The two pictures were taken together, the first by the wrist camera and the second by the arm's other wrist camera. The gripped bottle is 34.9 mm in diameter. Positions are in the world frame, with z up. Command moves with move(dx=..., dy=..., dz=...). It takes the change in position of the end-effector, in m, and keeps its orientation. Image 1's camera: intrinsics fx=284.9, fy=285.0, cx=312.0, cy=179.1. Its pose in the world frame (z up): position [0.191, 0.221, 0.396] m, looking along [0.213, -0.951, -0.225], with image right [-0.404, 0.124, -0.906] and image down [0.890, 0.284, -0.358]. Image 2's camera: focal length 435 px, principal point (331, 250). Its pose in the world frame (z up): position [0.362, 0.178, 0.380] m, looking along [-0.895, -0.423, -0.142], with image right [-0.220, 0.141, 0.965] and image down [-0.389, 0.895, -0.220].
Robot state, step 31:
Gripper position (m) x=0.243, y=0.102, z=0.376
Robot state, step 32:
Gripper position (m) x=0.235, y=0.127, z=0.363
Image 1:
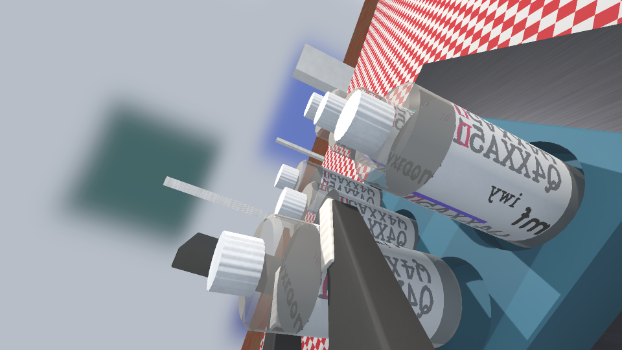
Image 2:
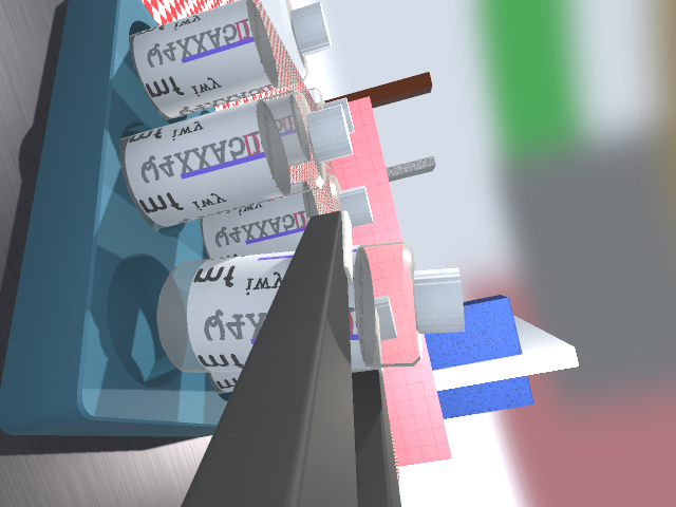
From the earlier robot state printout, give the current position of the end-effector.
x=0.235, y=0.127, z=0.363
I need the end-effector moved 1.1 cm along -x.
move(dx=-0.011, dy=0.000, dz=0.000)
